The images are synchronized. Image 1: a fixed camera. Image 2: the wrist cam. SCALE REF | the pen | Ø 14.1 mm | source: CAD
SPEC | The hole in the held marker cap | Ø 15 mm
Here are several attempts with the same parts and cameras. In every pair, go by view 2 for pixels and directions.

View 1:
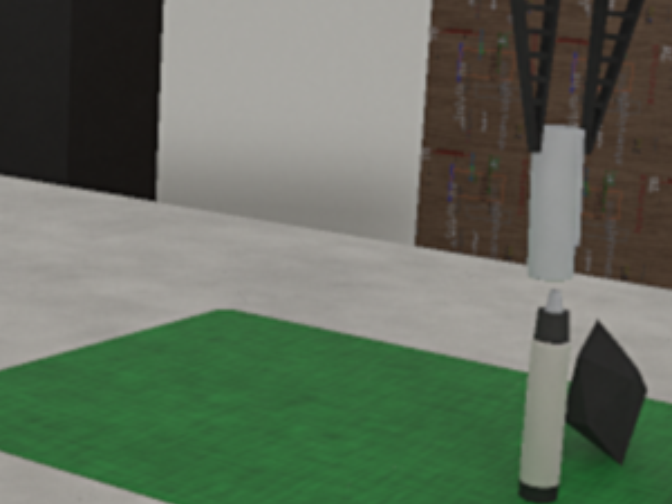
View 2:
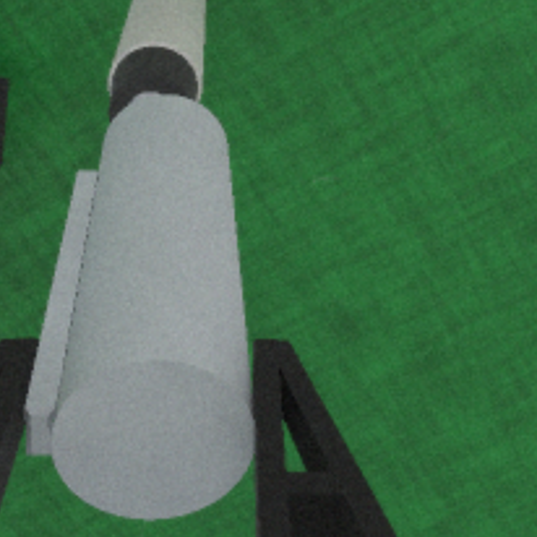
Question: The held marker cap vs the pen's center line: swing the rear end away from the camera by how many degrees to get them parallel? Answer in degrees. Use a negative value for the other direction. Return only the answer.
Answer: -1
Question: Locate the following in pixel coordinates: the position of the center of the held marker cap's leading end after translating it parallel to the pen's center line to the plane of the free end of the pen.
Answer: (167, 134)

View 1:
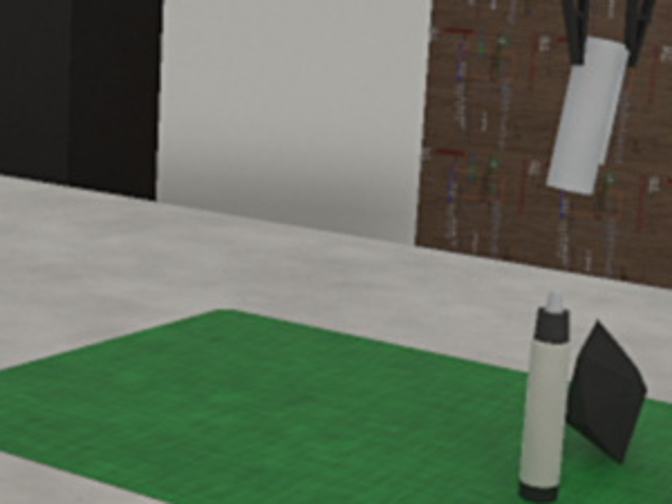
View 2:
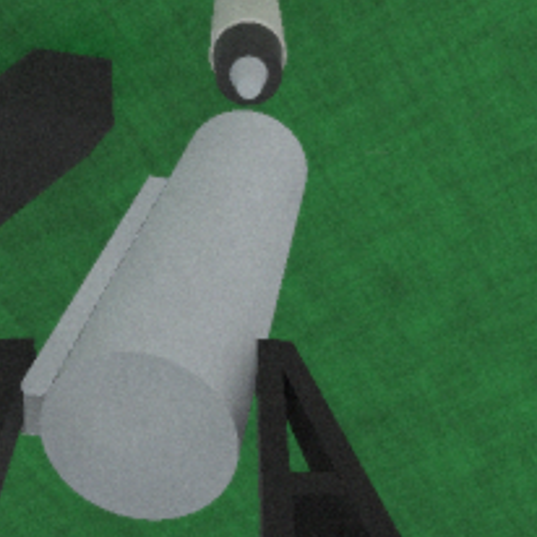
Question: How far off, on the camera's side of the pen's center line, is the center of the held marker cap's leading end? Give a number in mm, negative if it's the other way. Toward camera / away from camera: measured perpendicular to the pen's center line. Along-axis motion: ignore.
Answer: 1.8
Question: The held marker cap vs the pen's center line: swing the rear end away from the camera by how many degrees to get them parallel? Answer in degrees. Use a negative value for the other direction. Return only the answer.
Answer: 0
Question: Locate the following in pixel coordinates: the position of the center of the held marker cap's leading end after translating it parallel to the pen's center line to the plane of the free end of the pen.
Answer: (244, 78)

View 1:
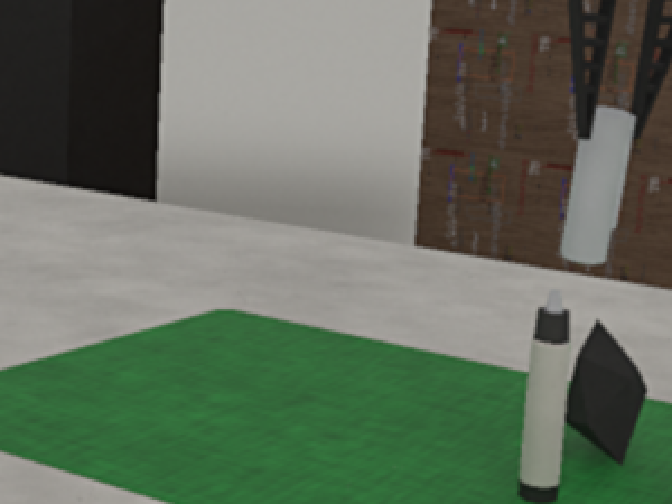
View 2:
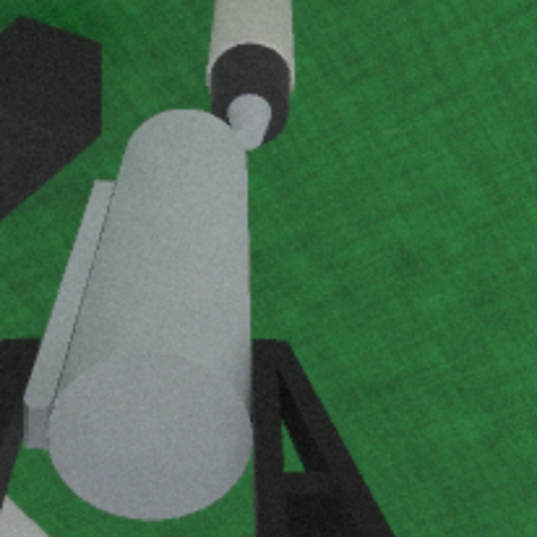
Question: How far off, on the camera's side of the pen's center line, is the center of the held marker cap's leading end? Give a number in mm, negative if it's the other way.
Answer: 3.1
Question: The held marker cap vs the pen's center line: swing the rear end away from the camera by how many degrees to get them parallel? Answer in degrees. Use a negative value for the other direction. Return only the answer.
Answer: 9
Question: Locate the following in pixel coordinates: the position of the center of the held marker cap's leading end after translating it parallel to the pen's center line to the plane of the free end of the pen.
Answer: (192, 116)

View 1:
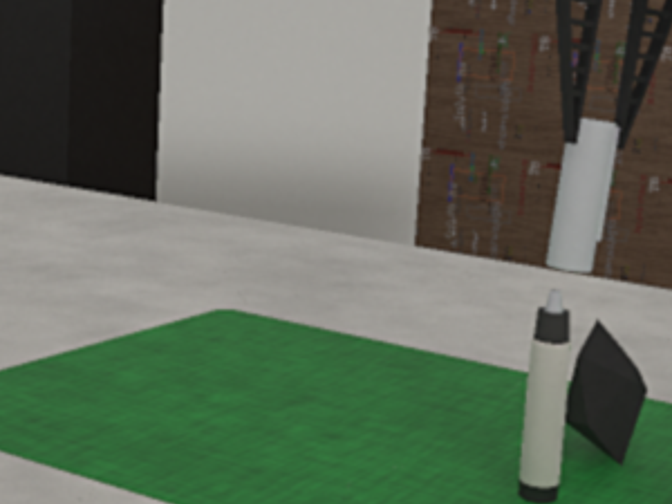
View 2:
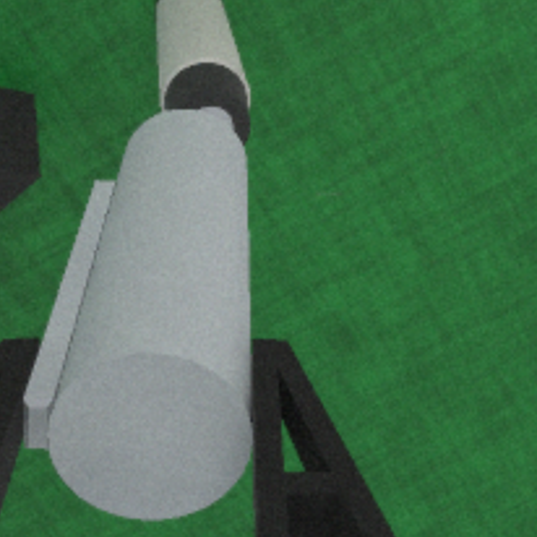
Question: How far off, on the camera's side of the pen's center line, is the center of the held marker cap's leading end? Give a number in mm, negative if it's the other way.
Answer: 1.5
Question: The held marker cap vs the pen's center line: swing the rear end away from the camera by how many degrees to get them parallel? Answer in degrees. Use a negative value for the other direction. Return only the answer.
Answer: 1
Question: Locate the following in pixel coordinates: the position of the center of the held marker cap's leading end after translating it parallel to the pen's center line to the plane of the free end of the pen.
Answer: (182, 141)

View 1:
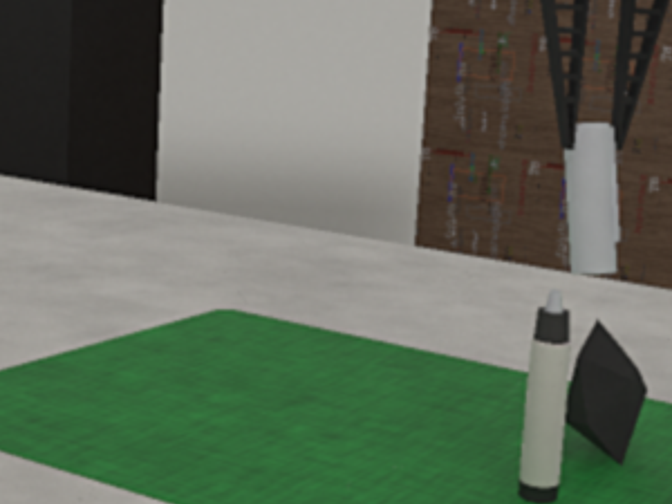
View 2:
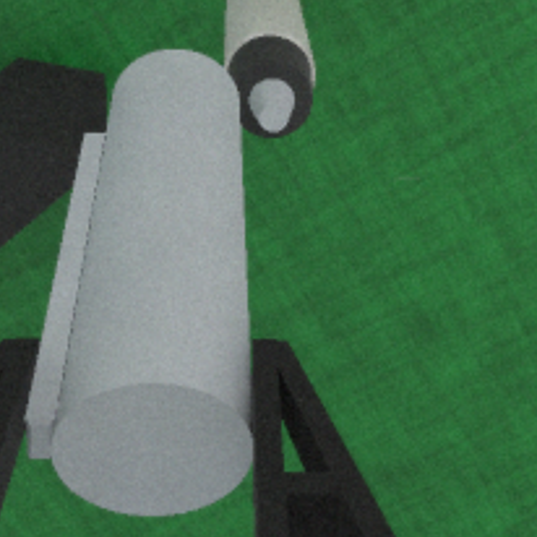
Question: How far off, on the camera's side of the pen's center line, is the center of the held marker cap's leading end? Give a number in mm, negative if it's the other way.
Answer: 4.6
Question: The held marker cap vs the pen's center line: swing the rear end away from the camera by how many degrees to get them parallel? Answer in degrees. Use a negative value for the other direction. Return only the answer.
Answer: -11
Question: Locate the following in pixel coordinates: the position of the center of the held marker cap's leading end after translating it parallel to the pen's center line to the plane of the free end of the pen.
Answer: (179, 85)

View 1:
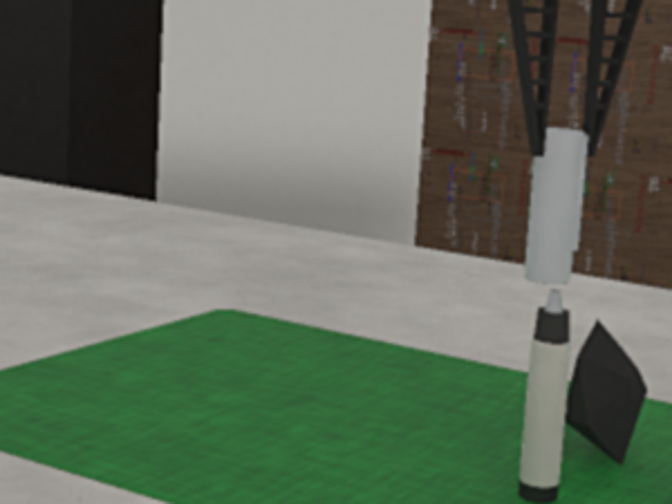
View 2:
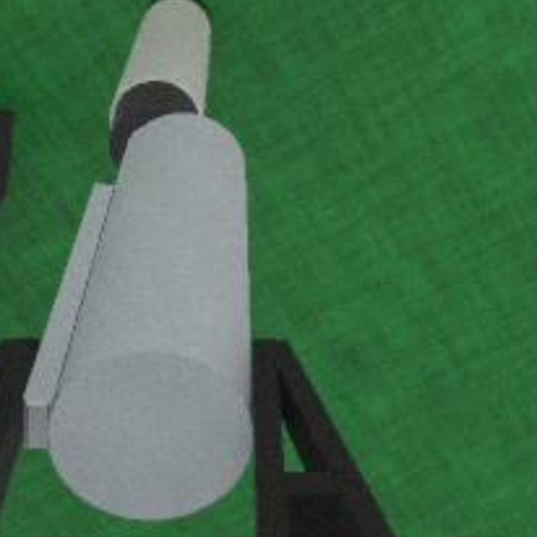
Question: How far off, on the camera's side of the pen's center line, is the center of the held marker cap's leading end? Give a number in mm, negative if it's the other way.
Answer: 2.8
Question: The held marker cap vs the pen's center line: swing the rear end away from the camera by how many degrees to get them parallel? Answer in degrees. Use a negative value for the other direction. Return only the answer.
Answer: 0
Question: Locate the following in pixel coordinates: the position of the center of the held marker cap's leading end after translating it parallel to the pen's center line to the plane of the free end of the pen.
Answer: (185, 156)
